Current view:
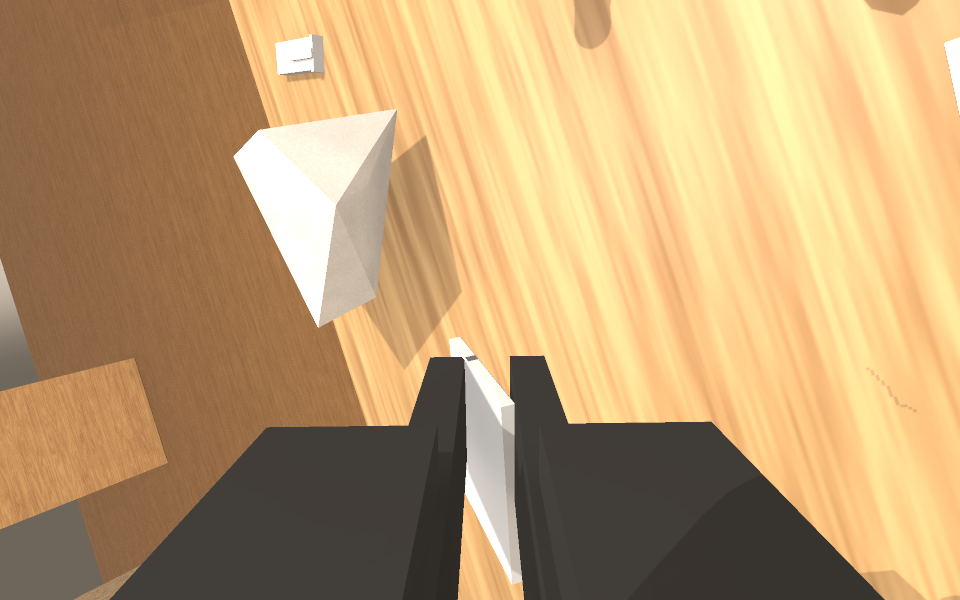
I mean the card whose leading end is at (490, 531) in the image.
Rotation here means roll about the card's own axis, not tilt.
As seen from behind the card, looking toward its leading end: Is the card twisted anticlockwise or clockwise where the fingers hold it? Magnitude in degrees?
20 degrees anticlockwise
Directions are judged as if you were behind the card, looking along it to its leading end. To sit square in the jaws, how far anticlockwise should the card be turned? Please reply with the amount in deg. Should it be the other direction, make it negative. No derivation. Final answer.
-20
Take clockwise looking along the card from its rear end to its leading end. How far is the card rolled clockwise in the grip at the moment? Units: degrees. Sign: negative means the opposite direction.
-20
